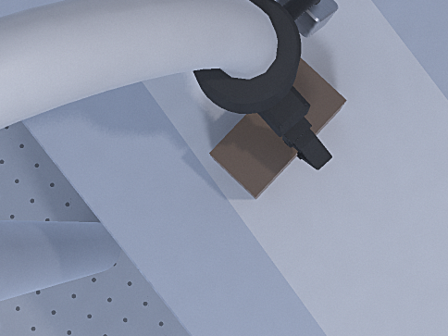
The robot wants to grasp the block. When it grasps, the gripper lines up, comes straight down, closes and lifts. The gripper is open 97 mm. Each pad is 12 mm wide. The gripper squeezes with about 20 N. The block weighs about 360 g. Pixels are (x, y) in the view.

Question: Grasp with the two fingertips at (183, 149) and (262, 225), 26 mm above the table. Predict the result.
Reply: The fingers miss it, and close on air.
